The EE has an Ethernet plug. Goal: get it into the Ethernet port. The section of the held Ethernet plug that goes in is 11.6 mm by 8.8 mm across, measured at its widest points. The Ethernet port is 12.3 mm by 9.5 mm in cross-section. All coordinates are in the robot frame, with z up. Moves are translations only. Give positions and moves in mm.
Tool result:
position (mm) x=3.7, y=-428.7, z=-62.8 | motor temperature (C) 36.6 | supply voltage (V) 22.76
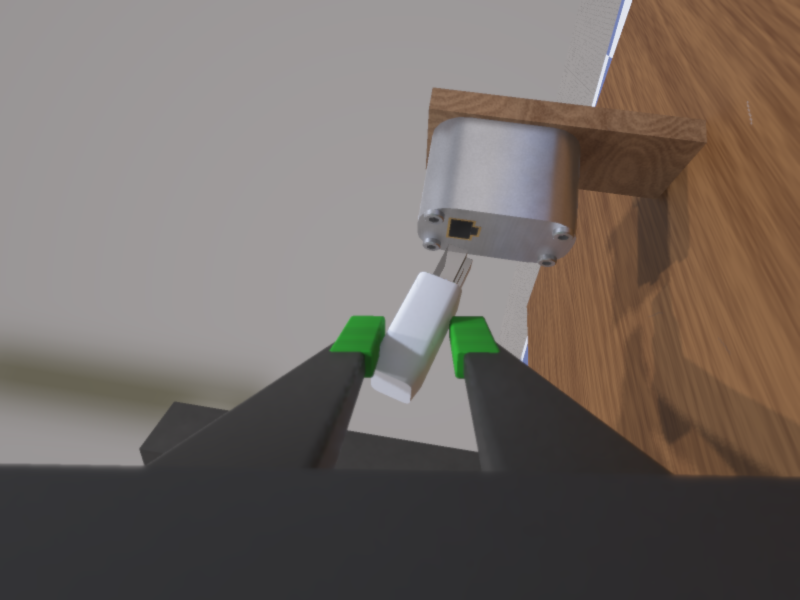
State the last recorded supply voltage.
22.76 V
